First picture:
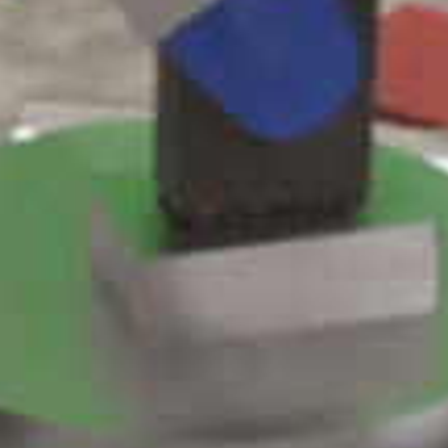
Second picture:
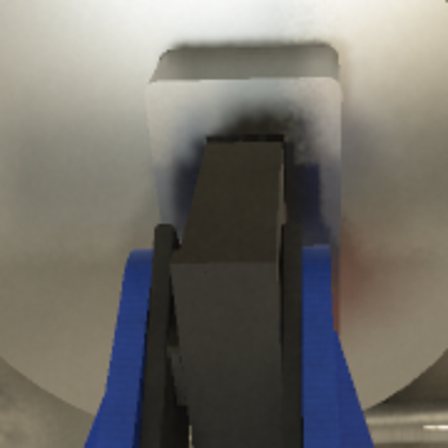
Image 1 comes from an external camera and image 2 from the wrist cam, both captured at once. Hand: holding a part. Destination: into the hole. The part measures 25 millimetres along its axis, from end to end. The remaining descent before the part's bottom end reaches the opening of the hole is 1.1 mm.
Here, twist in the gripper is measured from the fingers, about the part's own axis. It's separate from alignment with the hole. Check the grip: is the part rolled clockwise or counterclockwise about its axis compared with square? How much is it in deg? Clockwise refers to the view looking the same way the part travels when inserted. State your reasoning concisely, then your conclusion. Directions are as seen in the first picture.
Across its leading end, its midline runs from (164, 201) to (357, 176)
Square in the fingers, that would run from (164, 201) to (357, 176)
So it's rolled about 0°
So: 0 degrees
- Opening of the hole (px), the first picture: (261, 198)
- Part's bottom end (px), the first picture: (262, 188)
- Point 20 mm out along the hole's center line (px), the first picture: (267, 11)
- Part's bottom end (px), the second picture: (249, 232)
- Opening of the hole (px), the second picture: (250, 227)
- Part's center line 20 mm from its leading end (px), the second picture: (236, 344)
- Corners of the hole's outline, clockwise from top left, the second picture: (205, 135), (284, 134), (289, 308), (220, 309)
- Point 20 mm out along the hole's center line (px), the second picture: (237, 337)
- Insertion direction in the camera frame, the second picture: [0.03, -0.57, 0.82]
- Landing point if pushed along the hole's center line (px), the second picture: (250, 227)
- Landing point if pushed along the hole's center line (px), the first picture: (261, 198)
